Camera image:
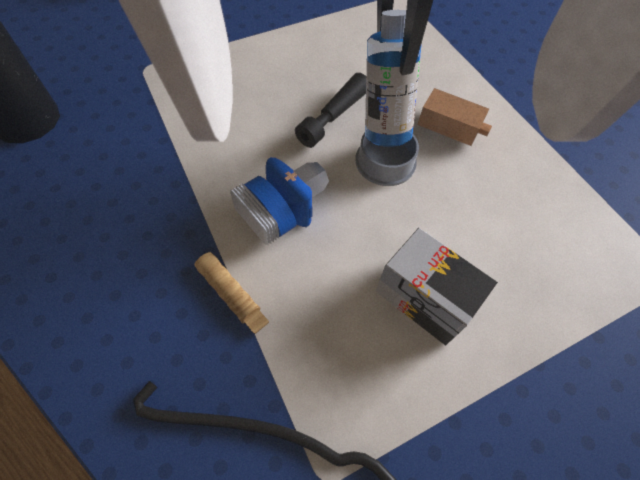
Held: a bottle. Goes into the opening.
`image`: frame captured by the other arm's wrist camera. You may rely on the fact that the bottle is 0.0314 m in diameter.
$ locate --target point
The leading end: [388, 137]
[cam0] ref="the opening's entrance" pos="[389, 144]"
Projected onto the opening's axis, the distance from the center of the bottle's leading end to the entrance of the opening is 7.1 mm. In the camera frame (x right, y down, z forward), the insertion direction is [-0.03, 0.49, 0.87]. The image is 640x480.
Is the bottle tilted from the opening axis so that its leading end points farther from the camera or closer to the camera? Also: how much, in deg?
Closer, 20°

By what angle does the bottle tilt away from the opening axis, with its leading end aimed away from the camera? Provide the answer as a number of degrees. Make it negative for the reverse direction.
-20

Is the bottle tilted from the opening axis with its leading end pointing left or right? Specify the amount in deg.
Right, 9°

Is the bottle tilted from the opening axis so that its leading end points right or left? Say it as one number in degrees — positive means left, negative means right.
-9

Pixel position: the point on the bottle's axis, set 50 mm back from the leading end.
[393, 59]

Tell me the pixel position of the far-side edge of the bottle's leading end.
[391, 128]

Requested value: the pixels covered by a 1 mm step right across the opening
1.5

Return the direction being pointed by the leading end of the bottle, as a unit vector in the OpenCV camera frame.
[0.05, 0.77, 0.63]

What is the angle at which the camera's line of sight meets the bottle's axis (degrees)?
64°

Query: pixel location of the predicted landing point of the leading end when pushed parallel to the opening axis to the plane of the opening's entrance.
[386, 144]

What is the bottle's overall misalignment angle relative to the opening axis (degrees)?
22°
